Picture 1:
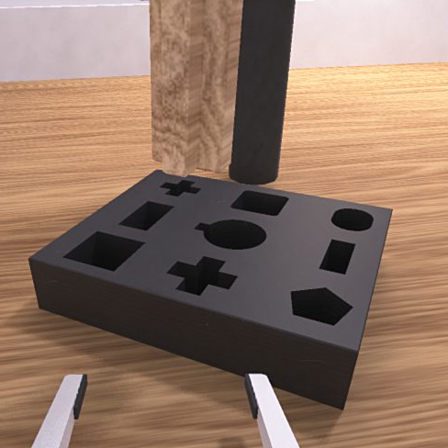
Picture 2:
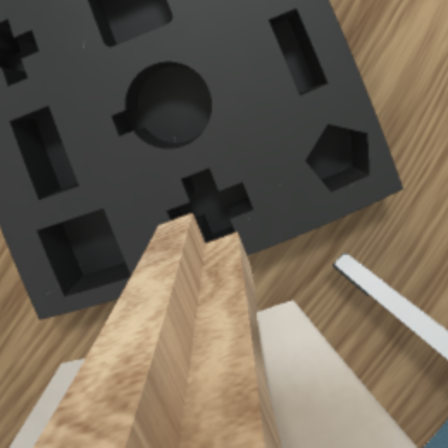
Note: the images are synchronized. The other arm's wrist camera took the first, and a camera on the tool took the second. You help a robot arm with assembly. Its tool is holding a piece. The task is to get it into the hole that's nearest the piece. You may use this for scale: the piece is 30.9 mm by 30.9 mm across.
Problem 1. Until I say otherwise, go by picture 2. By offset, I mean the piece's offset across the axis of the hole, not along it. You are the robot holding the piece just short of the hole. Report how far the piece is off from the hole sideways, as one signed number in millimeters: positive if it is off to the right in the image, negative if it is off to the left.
-2 mm
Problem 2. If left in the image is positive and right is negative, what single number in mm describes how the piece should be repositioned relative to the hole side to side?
-2 mm
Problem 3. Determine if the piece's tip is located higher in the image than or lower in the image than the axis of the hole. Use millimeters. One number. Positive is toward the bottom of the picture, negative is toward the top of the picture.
5
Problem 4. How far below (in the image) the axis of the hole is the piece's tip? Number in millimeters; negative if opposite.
5
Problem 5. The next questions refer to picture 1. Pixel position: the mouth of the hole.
(201, 274)
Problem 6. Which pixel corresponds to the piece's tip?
(191, 164)
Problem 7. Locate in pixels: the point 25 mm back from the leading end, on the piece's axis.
(192, 101)
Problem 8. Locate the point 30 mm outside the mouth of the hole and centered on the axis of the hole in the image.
(202, 219)
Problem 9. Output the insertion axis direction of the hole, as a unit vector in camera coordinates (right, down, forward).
[0.01, 0.84, 0.54]
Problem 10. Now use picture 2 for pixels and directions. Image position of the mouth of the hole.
(209, 210)
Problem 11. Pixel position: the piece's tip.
(194, 265)
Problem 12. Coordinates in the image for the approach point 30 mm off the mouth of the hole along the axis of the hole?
(206, 228)
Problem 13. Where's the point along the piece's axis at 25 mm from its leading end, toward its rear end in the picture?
(190, 292)
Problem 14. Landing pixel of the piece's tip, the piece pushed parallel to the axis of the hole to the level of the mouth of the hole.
(203, 222)
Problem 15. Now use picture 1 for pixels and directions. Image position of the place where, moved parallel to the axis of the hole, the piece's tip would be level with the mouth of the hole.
(190, 276)
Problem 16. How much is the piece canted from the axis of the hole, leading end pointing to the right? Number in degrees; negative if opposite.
-1
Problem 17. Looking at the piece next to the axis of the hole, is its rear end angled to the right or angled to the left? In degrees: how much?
1° right
